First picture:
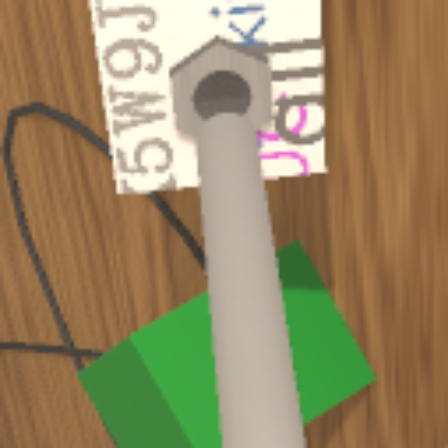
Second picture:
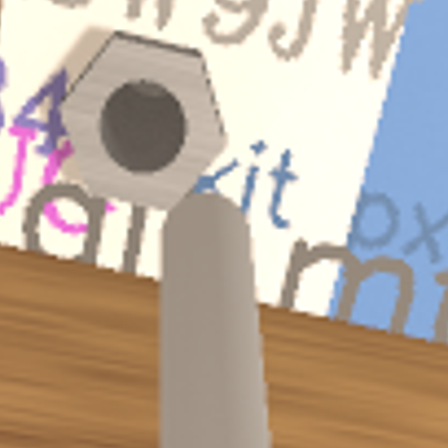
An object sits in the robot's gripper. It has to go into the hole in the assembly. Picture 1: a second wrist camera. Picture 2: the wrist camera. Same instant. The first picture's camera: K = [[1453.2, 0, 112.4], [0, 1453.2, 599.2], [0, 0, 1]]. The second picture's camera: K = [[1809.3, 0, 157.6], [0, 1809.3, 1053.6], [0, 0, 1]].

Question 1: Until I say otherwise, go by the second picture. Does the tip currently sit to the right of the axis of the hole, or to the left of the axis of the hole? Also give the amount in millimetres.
Right, 7.2 mm
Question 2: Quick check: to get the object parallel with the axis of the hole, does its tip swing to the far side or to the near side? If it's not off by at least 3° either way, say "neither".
neither
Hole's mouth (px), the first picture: x=222, y=98
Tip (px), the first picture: x=226, y=142
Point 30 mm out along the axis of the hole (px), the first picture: x=230, y=206
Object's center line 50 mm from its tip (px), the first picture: x=252, y=353
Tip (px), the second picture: x=205, y=239
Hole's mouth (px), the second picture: x=142, y=127
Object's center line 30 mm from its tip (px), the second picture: x=212, y=390
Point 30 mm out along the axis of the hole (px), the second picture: x=124, y=236
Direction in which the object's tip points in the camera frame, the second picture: [0.00, -0.71, 0.70]
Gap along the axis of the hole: 25.9 mm
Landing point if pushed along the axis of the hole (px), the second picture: x=213, y=145
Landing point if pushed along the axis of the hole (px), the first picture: x=219, y=51
